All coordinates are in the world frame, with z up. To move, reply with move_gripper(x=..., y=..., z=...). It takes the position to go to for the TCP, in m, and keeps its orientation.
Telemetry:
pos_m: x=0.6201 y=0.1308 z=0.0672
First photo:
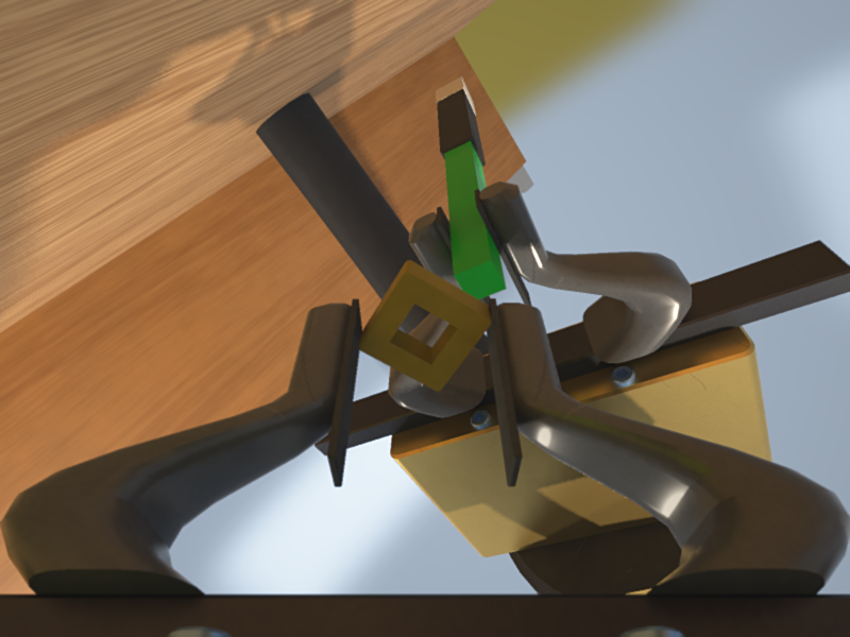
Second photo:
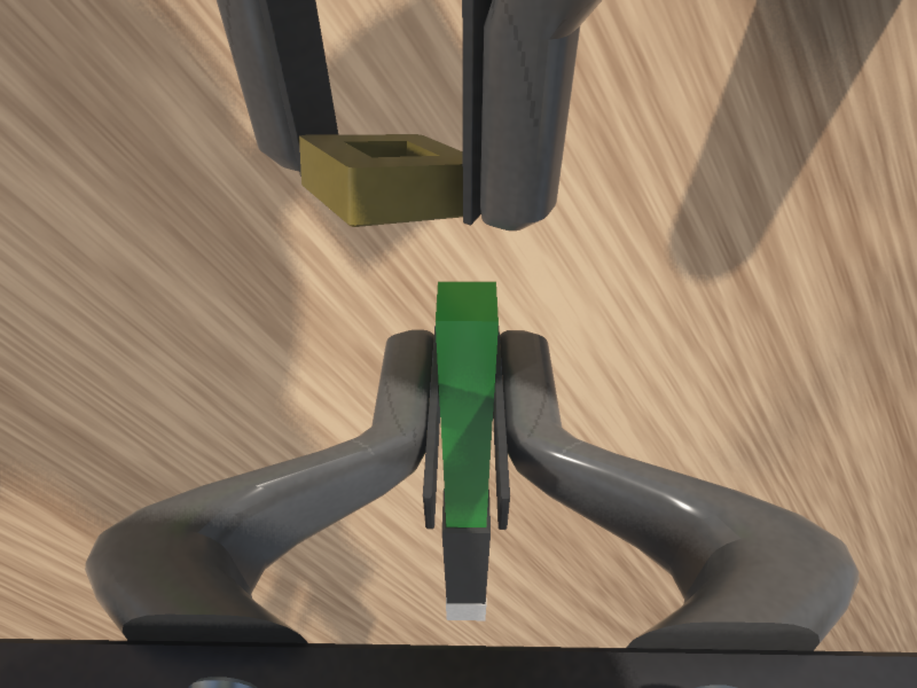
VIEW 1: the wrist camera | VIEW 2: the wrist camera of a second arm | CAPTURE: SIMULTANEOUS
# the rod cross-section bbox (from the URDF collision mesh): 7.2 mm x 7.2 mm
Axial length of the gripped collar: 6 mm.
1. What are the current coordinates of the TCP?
x=0.6201 y=0.1308 z=0.0672
